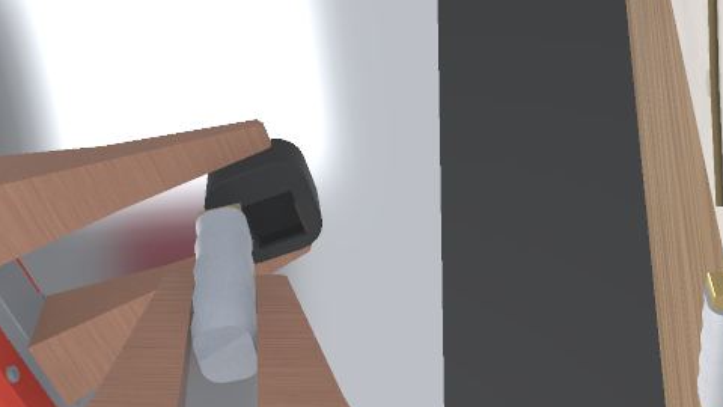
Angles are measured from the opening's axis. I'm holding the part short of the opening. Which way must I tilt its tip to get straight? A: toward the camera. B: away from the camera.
B

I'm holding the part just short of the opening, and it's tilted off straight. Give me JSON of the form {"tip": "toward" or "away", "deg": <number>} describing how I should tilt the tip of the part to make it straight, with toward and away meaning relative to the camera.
{"tip": "away", "deg": 2}

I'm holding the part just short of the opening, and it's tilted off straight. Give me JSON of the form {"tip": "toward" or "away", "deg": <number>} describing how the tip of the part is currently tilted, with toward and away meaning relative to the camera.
{"tip": "toward", "deg": 2}

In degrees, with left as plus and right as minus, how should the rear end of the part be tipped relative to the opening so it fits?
+2°

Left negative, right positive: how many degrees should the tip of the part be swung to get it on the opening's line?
2°

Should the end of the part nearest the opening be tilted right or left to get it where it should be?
right

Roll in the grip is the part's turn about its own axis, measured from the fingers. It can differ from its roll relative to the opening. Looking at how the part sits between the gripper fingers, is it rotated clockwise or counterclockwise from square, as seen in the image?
Counterclockwise

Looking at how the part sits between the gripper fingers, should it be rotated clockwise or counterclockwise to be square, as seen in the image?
Clockwise

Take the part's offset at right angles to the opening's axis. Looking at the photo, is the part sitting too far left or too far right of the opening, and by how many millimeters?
Too far left, 13.5 mm

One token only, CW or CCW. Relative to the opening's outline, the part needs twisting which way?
CCW

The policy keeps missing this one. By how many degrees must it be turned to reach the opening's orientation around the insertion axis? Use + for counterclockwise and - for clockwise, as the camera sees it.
9°
